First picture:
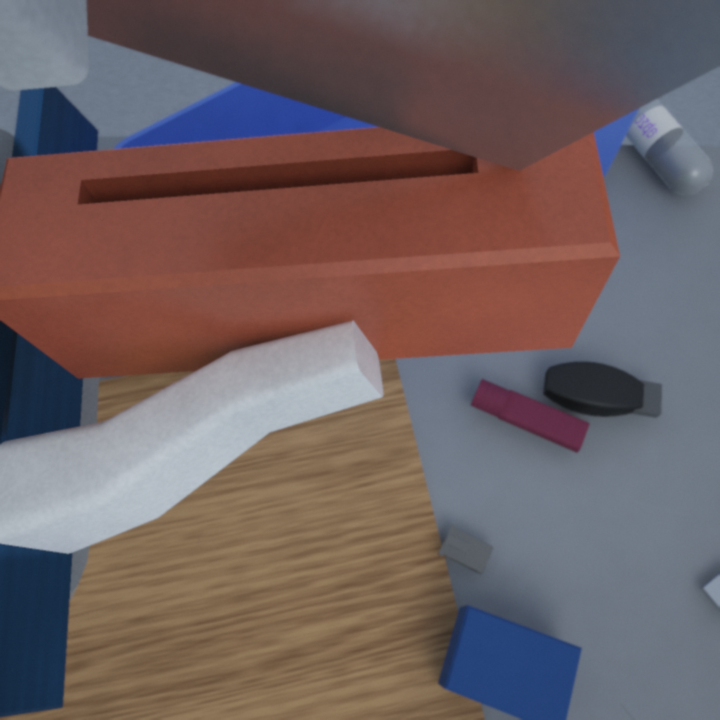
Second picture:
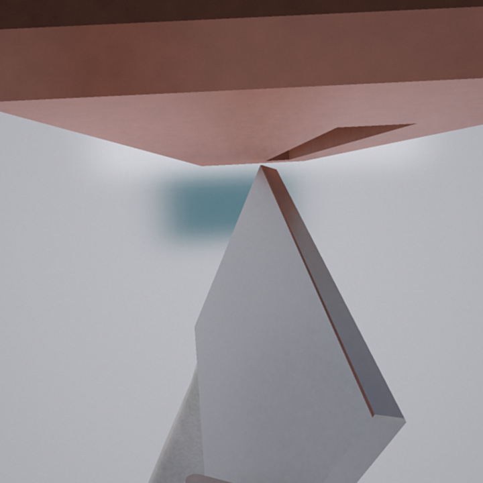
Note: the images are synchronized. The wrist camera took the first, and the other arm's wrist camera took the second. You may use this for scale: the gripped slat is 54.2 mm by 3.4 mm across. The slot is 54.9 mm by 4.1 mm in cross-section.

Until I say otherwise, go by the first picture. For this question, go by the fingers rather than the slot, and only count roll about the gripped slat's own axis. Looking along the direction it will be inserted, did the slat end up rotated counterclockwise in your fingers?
No

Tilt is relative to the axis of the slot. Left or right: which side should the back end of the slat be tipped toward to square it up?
Left

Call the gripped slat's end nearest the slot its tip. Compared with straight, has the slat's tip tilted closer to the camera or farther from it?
Farther from the camera.

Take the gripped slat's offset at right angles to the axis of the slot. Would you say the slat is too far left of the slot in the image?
No

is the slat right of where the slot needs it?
yes

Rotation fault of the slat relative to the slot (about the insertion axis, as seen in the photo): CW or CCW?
CW
